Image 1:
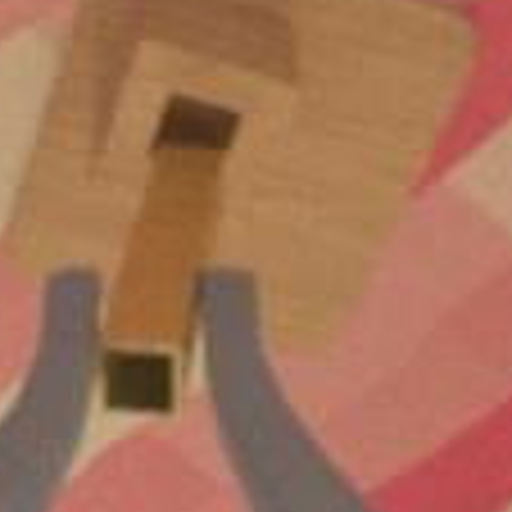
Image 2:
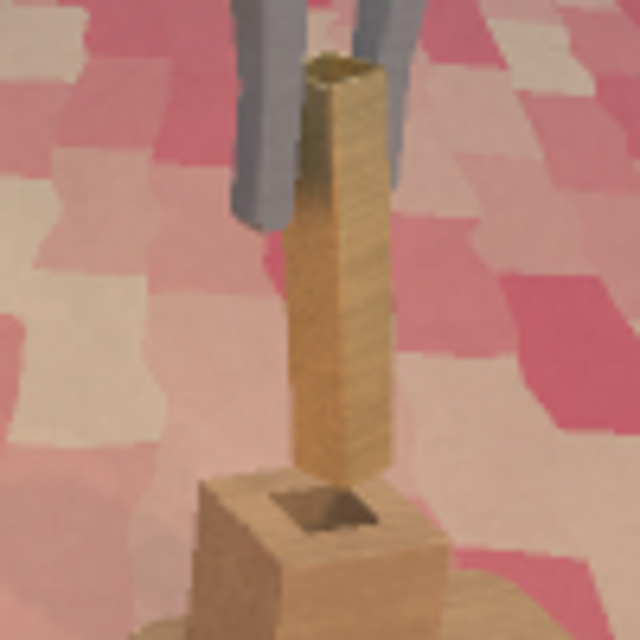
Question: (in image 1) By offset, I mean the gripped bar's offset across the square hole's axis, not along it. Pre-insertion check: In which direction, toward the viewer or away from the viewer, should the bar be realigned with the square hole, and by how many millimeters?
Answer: Toward the viewer, 3.0 mm
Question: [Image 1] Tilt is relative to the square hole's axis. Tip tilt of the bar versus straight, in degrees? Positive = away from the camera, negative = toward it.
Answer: +3°
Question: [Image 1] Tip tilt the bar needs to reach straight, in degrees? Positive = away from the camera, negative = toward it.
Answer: -3°
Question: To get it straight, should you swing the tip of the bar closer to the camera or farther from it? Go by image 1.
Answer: closer
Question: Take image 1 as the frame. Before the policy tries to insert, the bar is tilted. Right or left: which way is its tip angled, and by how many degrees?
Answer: Right, 7 degrees
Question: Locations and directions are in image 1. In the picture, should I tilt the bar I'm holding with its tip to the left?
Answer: Yes
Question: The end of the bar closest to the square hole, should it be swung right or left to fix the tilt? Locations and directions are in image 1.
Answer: It should be swung left.
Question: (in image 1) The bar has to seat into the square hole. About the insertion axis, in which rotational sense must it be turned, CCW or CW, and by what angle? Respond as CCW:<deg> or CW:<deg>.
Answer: CW:19
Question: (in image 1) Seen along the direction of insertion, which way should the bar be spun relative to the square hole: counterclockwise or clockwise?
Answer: It should be spun clockwise.
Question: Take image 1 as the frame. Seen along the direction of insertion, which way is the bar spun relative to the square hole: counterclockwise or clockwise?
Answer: It's spun counterclockwise.
